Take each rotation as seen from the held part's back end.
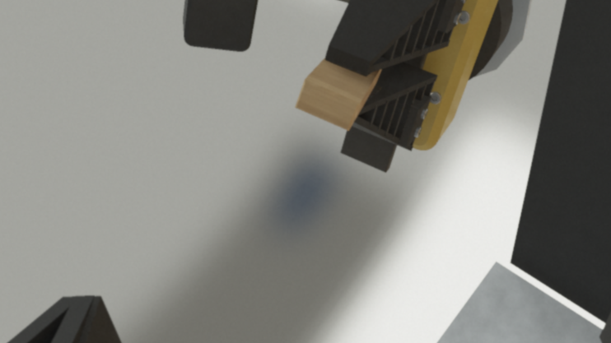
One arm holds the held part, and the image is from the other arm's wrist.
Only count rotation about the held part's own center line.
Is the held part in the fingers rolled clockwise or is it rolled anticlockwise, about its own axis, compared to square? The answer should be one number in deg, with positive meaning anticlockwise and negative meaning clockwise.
5
